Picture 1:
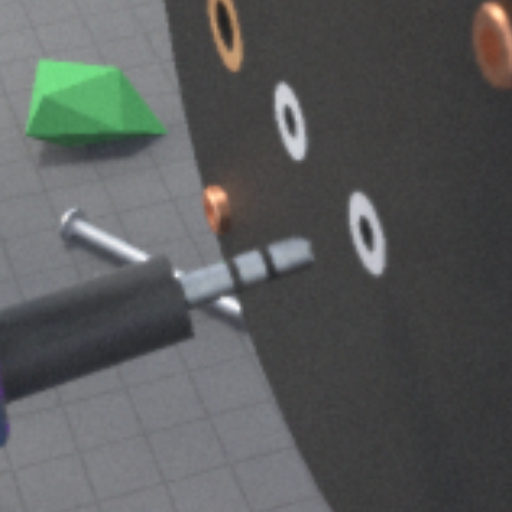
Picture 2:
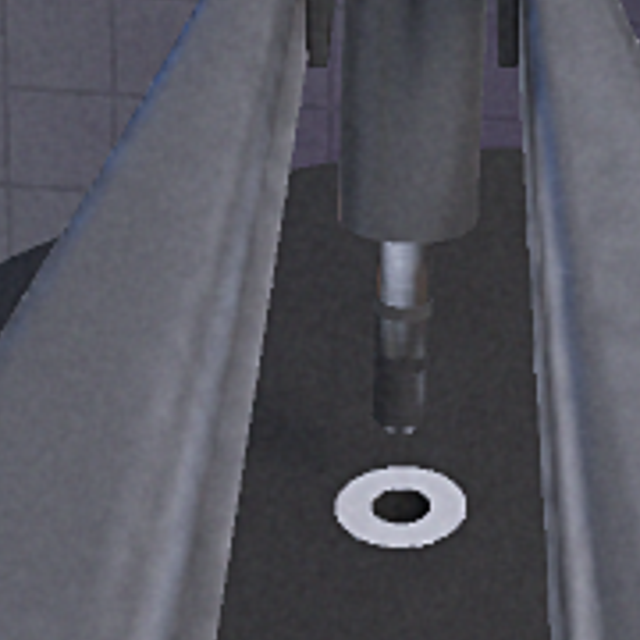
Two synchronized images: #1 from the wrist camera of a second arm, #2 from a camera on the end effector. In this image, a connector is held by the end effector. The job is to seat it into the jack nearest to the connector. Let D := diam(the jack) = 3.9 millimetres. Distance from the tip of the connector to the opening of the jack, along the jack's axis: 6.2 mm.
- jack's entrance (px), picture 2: (400, 506)
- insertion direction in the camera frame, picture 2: [0.00, 0.95, 0.30]
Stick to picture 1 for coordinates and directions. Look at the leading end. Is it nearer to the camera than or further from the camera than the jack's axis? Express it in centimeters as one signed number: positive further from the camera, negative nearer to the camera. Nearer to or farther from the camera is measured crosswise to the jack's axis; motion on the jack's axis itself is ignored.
-0.01
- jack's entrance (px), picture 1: (367, 233)
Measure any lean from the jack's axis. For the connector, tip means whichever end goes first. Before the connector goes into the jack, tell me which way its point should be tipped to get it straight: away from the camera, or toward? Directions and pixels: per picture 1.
Away
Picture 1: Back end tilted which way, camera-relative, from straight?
Away from the camera.
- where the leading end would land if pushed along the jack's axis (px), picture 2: (400, 507)
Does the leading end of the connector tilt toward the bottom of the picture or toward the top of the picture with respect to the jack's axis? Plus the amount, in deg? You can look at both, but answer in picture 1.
up, 4°
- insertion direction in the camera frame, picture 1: [0.92, -0.28, 0.26]
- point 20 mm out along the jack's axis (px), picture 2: (398, 229)
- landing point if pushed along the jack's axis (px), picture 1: (367, 233)
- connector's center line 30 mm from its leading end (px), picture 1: (21, 350)
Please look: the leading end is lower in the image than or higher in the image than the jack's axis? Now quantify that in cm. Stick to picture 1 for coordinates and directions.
0.00 cm
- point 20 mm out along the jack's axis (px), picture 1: (179, 286)
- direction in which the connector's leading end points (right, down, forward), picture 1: [0.93, -0.34, 0.16]
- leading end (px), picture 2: (399, 423)
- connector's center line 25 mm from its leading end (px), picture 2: (413, 48)
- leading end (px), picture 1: (310, 249)
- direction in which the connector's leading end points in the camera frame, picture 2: [-0.04, 0.98, 0.19]
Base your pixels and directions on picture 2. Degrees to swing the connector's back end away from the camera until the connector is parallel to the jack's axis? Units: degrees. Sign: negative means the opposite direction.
-7
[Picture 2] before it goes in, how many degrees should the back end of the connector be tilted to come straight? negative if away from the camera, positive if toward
+7°
